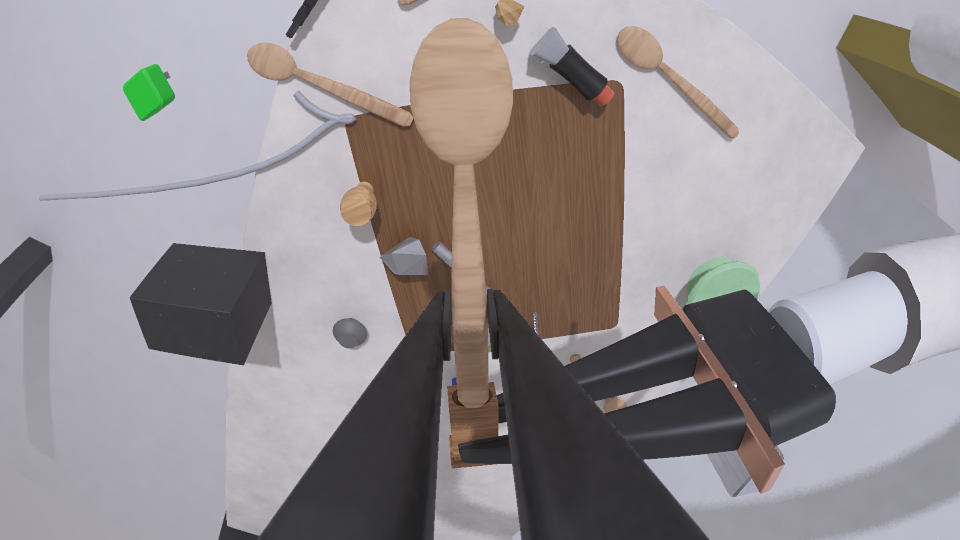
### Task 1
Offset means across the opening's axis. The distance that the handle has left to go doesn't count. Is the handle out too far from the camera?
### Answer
No
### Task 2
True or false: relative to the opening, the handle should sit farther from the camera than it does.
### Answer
True
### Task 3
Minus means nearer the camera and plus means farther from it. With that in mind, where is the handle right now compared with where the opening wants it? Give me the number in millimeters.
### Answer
-7 mm
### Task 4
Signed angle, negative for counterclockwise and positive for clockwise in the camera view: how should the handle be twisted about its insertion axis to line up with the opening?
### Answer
-4°
